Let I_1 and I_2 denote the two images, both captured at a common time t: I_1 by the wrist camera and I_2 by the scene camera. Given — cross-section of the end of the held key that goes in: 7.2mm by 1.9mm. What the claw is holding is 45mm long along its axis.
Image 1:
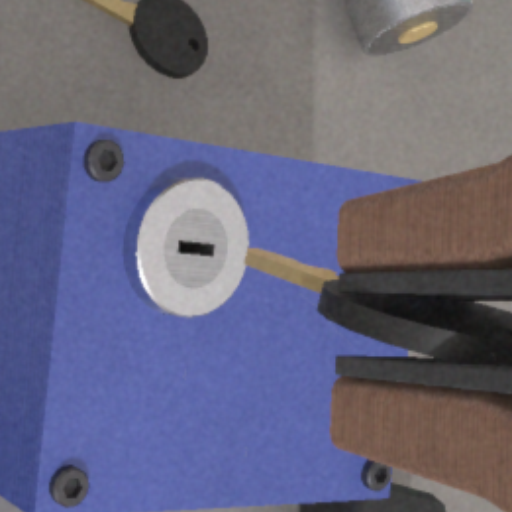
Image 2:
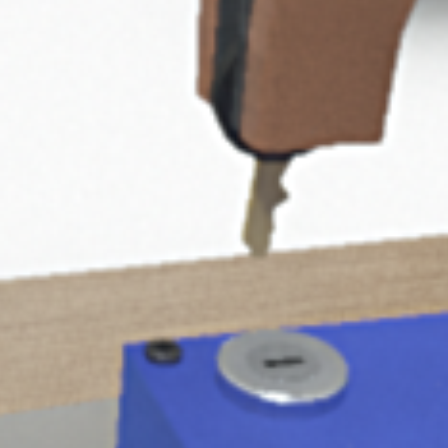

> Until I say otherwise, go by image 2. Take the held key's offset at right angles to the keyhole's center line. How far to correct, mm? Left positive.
-6.7 mm
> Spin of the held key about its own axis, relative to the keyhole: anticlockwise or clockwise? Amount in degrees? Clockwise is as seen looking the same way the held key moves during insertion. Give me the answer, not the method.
1 degree anticlockwise
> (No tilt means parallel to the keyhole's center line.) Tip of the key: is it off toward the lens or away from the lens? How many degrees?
Away from the lens, 9°
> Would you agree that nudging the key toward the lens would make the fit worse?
Yes
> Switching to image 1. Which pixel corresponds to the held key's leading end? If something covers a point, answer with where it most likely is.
(251, 254)
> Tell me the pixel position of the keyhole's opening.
(196, 248)
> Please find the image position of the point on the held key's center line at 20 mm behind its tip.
(357, 292)
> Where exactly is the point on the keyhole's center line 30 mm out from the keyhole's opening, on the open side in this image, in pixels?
(334, 261)
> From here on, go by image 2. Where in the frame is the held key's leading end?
(258, 254)
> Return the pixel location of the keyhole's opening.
(283, 362)
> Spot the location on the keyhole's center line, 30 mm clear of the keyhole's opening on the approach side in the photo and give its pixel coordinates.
(305, 207)
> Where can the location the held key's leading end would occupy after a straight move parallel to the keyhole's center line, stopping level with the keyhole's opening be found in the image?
(244, 367)
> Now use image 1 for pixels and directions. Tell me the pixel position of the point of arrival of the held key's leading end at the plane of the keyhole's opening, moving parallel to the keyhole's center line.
(159, 245)
